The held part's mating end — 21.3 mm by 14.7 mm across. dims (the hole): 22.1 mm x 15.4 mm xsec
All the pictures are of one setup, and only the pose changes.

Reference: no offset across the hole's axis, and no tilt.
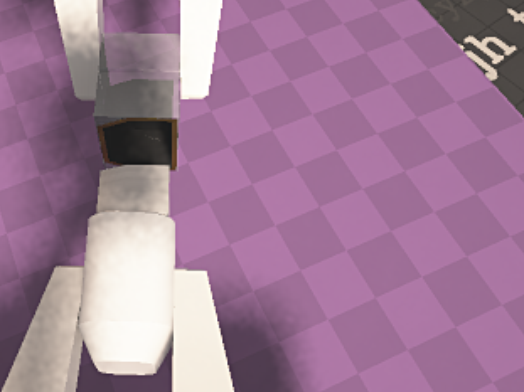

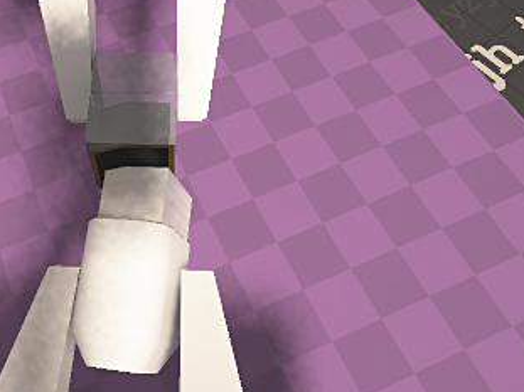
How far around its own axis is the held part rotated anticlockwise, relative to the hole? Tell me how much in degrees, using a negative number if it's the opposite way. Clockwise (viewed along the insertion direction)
14
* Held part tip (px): (148, 182)
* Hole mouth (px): (133, 171)
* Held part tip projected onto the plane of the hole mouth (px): (149, 173)
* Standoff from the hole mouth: 2.1 mm

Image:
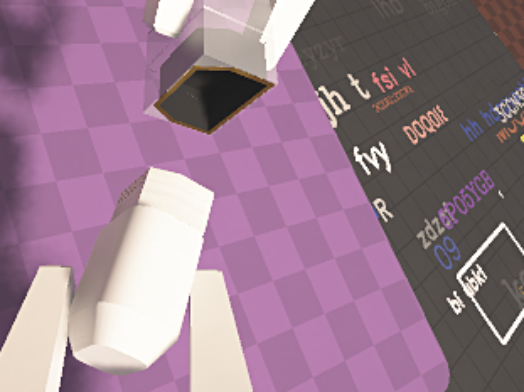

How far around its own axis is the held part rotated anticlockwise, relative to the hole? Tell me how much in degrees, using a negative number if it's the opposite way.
2
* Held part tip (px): (162, 194)
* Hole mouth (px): (207, 99)
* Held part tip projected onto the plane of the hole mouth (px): (164, 135)
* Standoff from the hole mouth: 15.9 mm

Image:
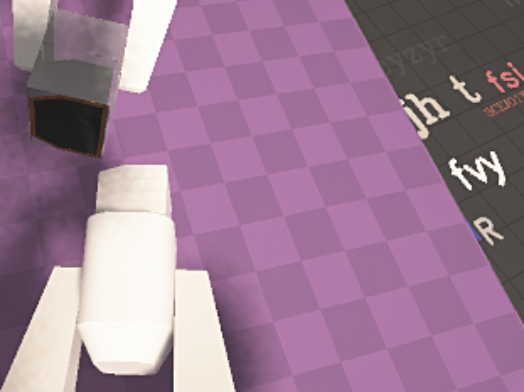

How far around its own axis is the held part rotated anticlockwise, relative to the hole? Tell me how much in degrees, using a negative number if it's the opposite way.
13
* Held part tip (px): (136, 186)
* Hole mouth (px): (67, 125)
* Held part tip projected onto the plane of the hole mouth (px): (145, 141)
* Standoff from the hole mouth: 11.8 mm

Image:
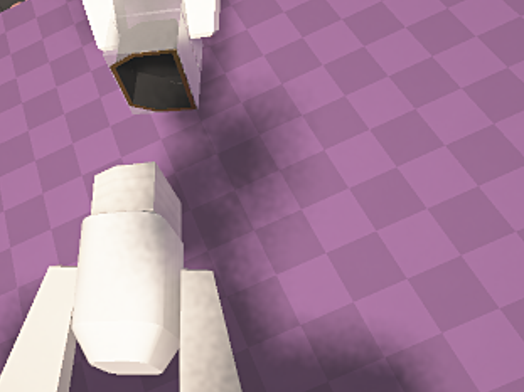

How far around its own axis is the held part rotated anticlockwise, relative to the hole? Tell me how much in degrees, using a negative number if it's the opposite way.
2
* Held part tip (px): (137, 186)
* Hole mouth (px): (152, 84)
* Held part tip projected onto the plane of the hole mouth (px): (151, 79)
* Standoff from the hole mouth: 30.2 mm

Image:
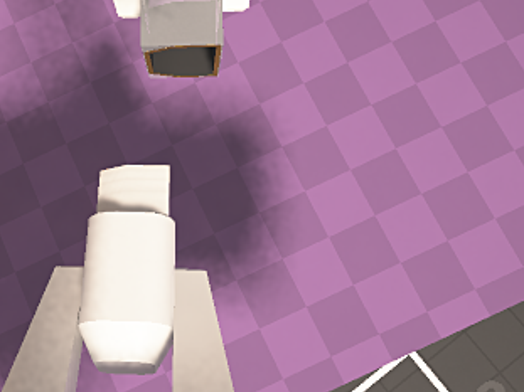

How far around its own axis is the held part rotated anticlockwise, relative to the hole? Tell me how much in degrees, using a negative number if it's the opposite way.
-2
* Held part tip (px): (136, 186)
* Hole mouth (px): (182, 62)
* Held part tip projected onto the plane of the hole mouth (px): (136, 54)
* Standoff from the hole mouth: 30.9 mm

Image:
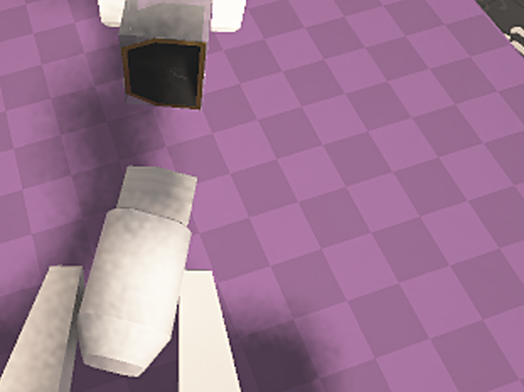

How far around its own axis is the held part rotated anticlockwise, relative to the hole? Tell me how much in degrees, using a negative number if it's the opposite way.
-10
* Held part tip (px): (155, 188)
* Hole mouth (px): (163, 75)
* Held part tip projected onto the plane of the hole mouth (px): (166, 110)
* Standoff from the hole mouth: 21.2 mm

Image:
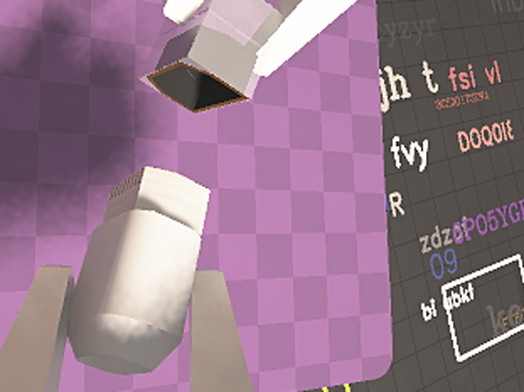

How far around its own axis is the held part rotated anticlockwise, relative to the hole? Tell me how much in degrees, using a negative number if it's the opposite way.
1
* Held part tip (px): (156, 189)
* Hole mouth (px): (191, 88)
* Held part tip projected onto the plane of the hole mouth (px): (198, 90)
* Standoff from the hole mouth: 26.4 mm
